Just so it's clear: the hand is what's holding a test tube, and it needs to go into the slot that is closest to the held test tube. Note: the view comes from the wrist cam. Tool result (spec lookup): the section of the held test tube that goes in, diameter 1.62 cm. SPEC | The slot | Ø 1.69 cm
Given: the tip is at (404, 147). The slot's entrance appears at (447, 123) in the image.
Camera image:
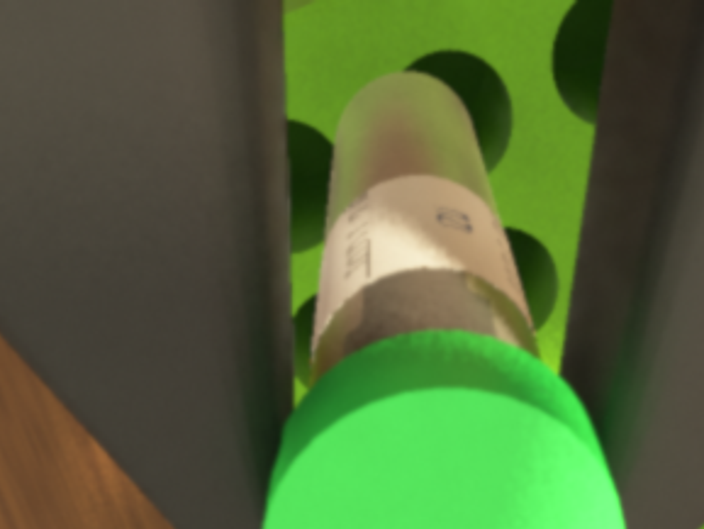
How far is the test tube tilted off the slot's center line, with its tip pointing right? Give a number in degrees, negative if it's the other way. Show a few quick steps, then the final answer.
Tip at (404, 147)
50 mm back along its center line: (416, 281)
If it were straight, that would be at (419, 278)
The difference has a component of 3.3 px left
At about 11.79 px/mm, that's 3.3 / 11.79 = 0.3 mm
Its rear end leans asin(0.3 / 50) = 0° that way
Answer: 0
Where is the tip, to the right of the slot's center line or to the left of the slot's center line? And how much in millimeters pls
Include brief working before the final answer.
Tip at (404, 147), slot at (447, 123)
Gap along the axis ≈ 17.5 mm
Pushed straight in, it lands at (400, 116)
Its miss has a component of 46.7 px left
Scale that way ≈ 7.8 px/mm
Offset = 46.7 / 7.8 = 6.0 mm
Answer: 6.0 mm left
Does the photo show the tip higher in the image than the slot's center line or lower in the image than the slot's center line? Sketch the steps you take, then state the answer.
Tip at (404, 147), slot at (447, 123)
Gap along the axis ≈ 17.5 mm
Pushed straight in, it lands at (400, 116)
Its miss has a component of 6.5 px toward the top of the picture
Scale that way ≈ 8.54 px/mm
Offset = 6.5 / 8.54 = 0.8 mm
Answer: higher
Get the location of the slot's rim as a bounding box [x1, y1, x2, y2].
[381, 49, 512, 193]
